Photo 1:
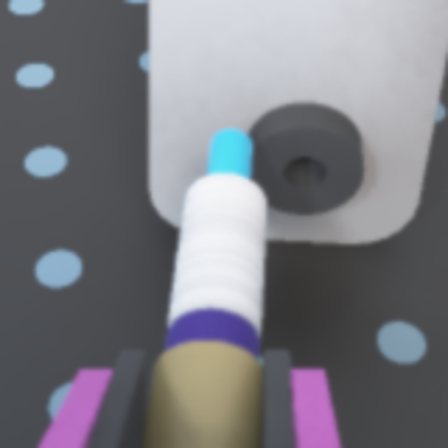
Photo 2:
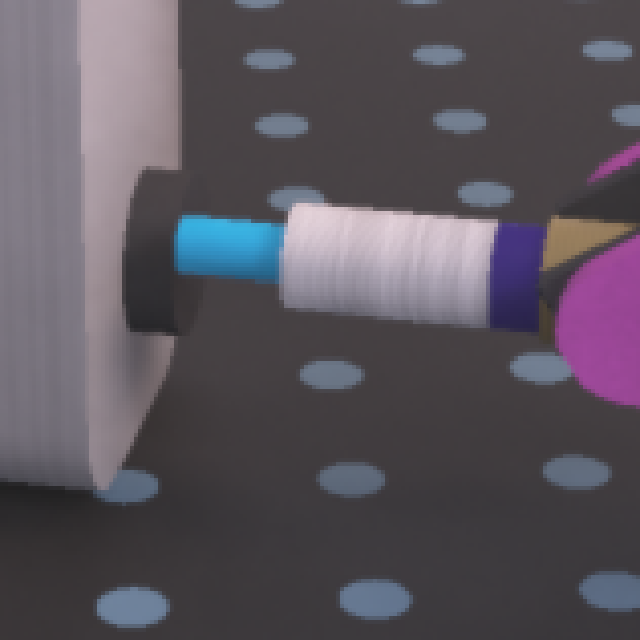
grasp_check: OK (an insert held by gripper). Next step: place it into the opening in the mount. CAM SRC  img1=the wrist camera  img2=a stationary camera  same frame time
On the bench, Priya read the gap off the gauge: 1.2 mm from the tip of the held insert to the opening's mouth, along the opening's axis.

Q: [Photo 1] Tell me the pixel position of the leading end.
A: (231, 143)
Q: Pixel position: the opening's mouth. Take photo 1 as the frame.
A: (304, 172)
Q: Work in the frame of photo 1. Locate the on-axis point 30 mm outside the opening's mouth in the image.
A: (312, 420)
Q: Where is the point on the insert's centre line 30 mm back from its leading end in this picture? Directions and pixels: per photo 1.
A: (208, 393)
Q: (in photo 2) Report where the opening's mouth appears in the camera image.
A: (191, 254)
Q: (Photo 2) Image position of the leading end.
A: (182, 243)
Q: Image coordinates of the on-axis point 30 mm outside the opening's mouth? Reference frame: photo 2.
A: (563, 287)
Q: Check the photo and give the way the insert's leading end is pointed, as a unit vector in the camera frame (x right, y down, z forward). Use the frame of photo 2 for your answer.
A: [-0.97, -0.08, 0.24]
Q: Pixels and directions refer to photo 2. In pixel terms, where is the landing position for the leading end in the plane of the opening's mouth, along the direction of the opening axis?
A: (167, 242)
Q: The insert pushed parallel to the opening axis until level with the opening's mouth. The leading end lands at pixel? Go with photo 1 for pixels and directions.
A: (231, 136)
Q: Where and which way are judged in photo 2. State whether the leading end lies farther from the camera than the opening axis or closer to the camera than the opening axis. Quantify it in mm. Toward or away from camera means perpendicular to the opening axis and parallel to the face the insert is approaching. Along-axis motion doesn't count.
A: Closer, 9.6 mm
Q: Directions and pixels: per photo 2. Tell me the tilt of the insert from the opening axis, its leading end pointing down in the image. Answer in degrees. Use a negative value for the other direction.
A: -1
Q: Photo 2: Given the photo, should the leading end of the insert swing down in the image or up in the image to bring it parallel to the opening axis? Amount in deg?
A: Down, 1 degree
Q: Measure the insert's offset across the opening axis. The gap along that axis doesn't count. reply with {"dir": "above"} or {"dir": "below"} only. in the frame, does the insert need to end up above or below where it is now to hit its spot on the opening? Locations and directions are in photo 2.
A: {"dir": "below"}
